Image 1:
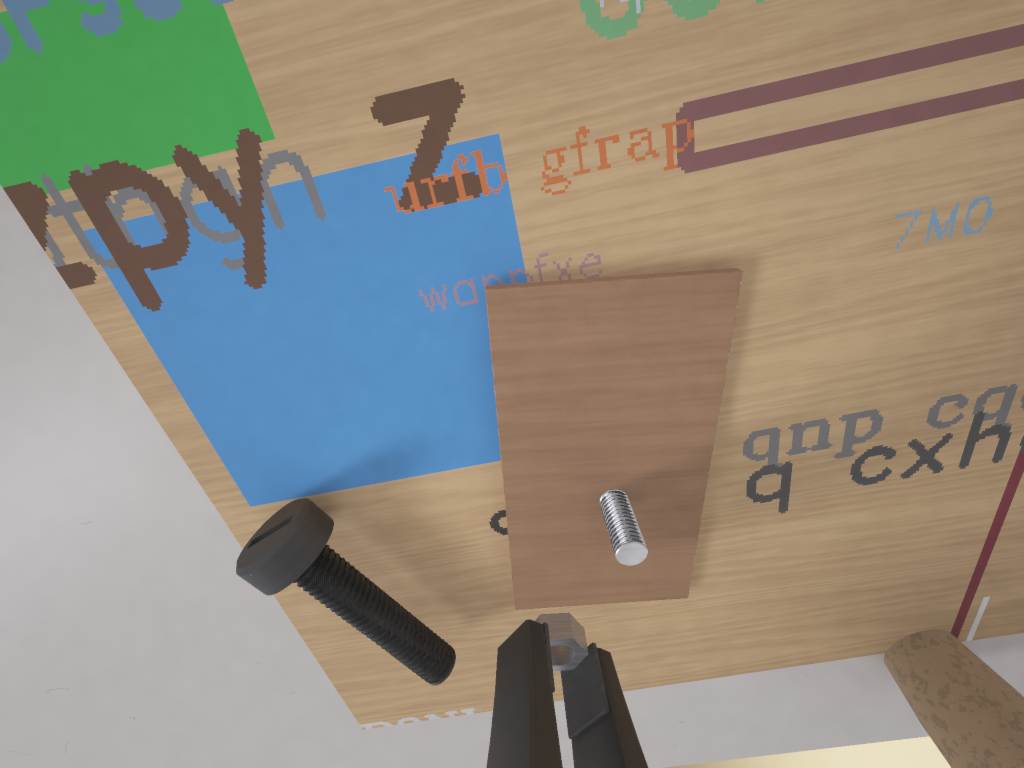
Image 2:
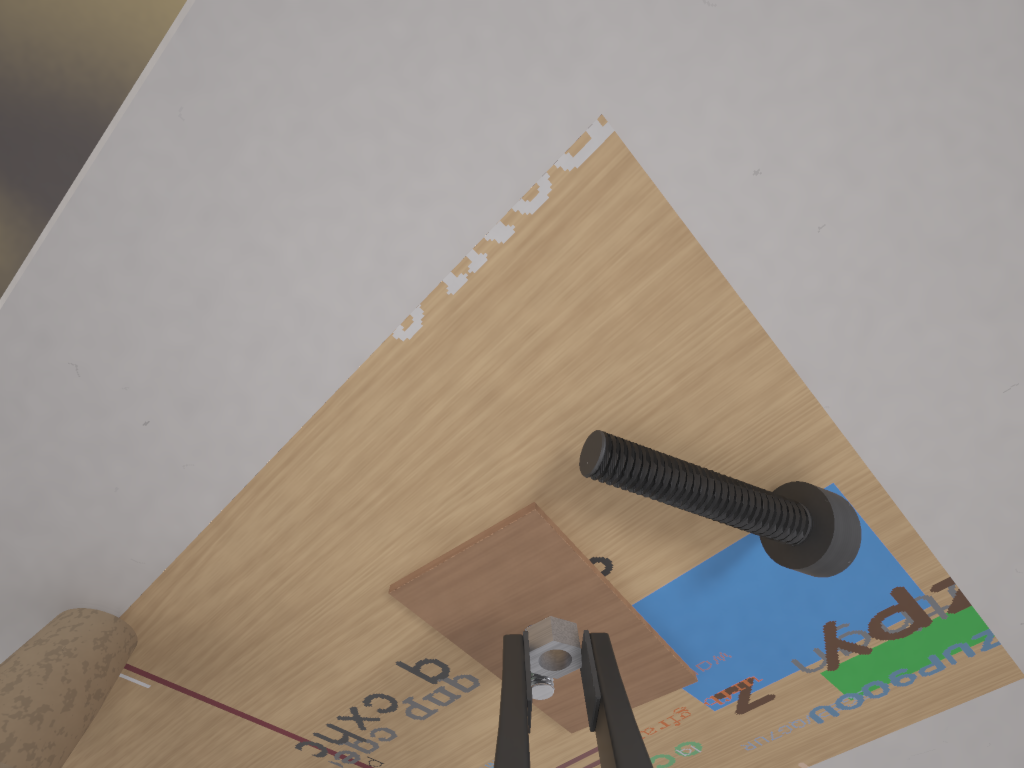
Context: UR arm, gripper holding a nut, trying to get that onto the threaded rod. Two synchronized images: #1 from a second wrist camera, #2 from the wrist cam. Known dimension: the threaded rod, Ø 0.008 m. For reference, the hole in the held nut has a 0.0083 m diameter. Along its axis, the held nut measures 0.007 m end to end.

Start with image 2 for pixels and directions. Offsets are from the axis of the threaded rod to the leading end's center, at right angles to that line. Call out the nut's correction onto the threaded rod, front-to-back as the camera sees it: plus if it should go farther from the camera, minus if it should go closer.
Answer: +29.0 mm

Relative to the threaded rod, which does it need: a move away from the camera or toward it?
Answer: away

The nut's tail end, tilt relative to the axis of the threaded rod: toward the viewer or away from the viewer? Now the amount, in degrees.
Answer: 1° toward

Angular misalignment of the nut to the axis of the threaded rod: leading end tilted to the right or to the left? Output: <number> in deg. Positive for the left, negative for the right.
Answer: 0

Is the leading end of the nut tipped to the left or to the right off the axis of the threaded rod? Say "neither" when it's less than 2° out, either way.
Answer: neither

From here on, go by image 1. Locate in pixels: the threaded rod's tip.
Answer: (631, 554)

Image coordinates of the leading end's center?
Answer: (555, 628)

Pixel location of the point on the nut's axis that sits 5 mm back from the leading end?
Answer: (557, 648)

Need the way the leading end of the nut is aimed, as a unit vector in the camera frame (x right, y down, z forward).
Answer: [-0.02, -0.47, 0.88]

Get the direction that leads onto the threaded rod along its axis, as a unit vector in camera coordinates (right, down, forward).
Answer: [-0.03, -0.45, 0.89]

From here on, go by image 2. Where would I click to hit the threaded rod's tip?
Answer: (541, 692)

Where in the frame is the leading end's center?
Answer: (552, 634)

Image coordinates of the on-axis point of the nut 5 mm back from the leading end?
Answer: (554, 653)

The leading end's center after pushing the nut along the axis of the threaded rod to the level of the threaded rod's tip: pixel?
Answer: (551, 627)

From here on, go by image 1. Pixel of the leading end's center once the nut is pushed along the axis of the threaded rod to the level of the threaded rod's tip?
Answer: (554, 621)
